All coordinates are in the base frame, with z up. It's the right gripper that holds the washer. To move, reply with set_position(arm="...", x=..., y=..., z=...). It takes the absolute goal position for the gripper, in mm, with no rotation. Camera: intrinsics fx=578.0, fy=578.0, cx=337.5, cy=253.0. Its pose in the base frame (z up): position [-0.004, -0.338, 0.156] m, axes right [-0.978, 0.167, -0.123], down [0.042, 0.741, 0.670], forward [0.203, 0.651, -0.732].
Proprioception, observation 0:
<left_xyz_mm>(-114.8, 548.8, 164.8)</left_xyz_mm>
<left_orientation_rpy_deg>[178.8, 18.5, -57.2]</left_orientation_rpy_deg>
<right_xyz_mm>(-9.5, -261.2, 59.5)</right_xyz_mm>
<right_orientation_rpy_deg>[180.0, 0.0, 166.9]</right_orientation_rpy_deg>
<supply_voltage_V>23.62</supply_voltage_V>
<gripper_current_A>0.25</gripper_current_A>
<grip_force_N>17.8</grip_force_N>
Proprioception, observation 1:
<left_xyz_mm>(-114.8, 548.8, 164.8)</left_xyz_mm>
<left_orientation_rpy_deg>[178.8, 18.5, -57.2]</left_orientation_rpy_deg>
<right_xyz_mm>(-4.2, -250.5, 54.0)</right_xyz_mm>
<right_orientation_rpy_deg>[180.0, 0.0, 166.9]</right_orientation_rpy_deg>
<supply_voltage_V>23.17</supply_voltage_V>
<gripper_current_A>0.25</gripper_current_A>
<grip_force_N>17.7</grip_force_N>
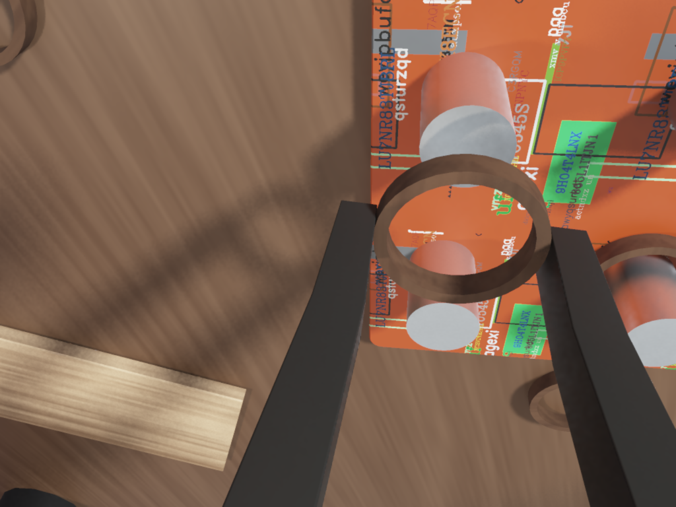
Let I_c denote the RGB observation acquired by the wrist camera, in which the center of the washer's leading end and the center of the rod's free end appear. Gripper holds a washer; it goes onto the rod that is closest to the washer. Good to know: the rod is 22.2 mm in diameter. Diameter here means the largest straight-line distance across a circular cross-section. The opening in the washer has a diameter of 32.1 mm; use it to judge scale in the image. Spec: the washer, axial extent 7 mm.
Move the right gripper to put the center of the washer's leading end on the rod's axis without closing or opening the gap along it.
set_position(arm="right", x=-6.9, y=-261.1, z=54.0)
